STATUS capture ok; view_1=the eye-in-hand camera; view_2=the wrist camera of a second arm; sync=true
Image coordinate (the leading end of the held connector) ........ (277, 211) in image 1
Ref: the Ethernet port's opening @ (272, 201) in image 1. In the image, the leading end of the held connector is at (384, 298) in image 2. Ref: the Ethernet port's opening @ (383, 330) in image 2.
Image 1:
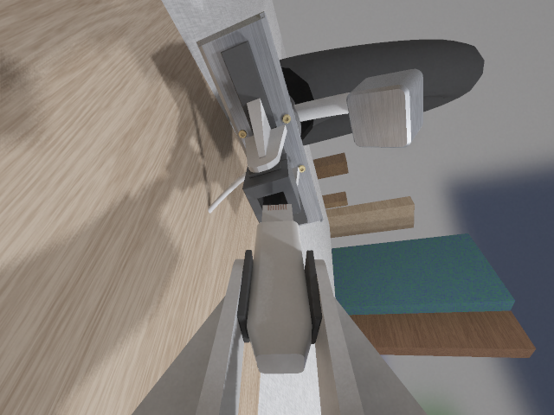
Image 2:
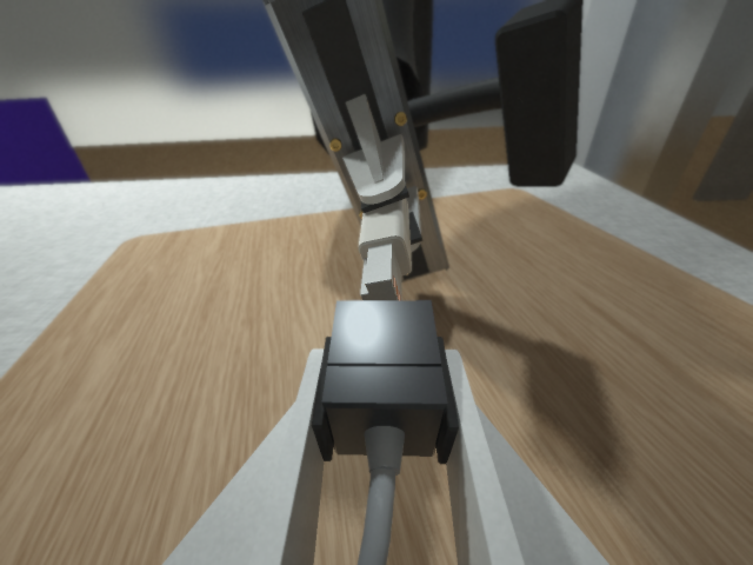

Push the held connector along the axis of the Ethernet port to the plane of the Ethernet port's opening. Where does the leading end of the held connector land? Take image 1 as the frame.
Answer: (277, 199)
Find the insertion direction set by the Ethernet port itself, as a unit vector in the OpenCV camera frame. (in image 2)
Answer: [-0.03, 0.66, -0.75]
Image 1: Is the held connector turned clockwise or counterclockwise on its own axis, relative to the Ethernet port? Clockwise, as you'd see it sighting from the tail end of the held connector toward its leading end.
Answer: clockwise
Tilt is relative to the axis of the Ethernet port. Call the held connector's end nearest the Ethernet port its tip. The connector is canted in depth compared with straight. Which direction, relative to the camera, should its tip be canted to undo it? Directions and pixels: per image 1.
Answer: Toward the camera
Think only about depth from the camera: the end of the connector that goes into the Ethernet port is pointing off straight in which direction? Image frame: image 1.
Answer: Away from the camera
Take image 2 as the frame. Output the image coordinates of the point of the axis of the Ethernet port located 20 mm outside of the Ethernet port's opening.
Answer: (383, 274)
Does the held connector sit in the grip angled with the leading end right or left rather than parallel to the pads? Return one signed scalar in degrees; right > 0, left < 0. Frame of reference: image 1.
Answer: -1
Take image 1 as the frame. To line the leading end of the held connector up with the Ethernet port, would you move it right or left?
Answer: left
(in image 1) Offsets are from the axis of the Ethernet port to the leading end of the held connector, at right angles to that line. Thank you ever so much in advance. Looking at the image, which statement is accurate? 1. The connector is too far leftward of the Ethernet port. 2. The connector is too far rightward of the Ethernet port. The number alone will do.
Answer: 2
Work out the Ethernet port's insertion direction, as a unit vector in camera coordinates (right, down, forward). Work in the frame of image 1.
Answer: [0.02, -0.58, 0.82]
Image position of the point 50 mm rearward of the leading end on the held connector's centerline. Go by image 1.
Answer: (279, 332)
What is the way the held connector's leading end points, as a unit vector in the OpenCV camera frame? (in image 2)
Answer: [-0.06, 0.67, -0.74]
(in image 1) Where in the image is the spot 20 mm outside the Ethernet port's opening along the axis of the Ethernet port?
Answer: (272, 231)
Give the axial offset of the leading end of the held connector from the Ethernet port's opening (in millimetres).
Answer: 8.3 mm
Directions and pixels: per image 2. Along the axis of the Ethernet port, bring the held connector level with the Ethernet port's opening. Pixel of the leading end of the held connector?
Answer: (384, 323)
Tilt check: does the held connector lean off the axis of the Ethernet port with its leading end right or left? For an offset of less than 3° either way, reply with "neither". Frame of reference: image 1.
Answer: neither
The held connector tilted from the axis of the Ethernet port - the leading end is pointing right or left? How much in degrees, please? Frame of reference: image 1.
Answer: 0°
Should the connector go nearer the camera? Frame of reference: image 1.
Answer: No
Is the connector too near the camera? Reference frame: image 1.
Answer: Yes
